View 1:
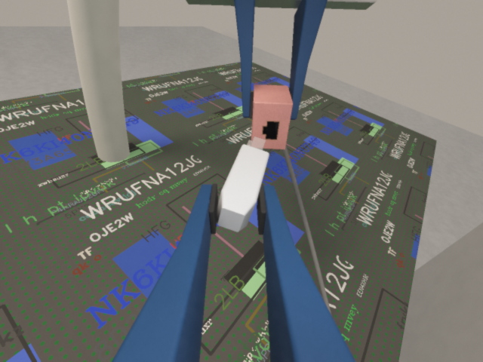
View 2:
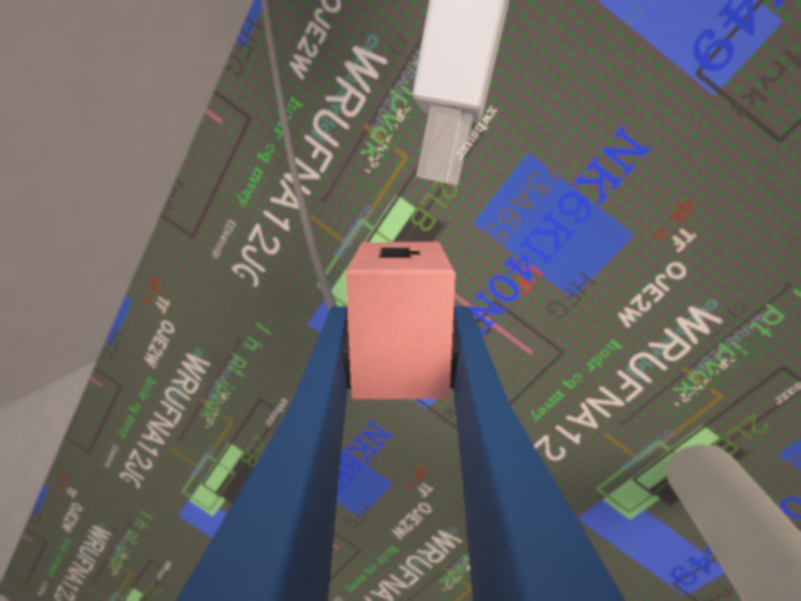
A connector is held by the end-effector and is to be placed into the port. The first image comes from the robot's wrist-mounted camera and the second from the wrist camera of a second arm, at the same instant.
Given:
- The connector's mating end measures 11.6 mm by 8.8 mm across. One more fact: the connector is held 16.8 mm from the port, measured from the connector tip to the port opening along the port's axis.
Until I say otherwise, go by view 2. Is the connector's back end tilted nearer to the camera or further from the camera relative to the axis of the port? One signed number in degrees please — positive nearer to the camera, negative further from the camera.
-1

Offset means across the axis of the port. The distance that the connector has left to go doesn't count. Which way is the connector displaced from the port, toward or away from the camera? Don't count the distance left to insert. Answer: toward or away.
away

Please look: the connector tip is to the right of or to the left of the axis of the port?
right

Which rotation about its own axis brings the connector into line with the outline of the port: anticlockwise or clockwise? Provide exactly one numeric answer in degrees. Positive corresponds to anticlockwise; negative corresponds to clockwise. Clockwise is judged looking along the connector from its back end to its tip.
12

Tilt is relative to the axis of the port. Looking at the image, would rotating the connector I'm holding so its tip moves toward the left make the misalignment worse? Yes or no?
Yes

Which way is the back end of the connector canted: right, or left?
It's canted right.
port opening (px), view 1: [272, 130]
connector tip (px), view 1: [257, 146]
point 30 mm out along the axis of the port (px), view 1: [275, 158]
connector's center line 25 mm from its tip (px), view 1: [247, 173]
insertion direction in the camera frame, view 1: [0.05, -0.64, 0.76]
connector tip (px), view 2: [433, 180]
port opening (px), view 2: [395, 252]
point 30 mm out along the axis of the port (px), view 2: [394, 117]
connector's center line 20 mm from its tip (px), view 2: [453, 86]
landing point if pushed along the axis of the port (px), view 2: [432, 251]
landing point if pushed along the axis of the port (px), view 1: [257, 131]

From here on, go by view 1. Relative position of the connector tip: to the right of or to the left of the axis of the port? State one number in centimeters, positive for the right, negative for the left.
-0.9
